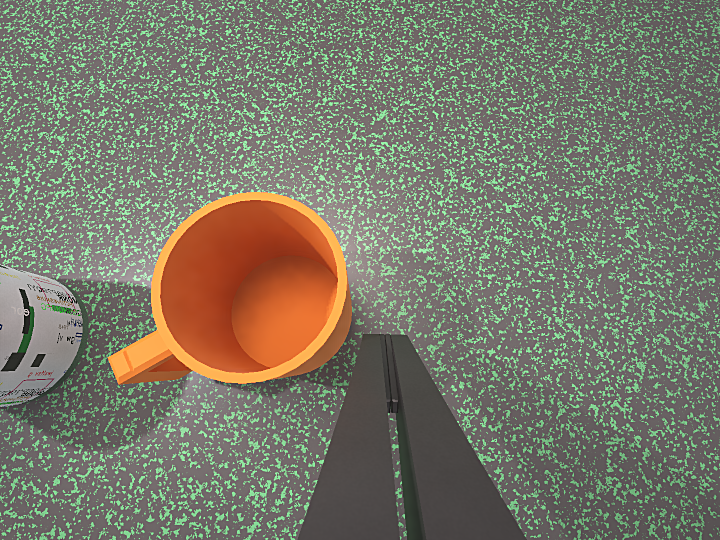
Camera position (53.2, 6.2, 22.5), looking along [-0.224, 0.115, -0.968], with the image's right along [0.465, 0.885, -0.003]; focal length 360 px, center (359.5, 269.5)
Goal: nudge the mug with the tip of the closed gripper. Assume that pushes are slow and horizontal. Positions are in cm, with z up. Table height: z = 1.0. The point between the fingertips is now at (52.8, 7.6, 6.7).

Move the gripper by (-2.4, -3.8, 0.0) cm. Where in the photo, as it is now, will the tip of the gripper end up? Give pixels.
(280, 329)

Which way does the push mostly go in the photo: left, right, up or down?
left

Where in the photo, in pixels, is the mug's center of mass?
(266, 307)

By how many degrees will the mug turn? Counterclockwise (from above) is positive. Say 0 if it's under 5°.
-15
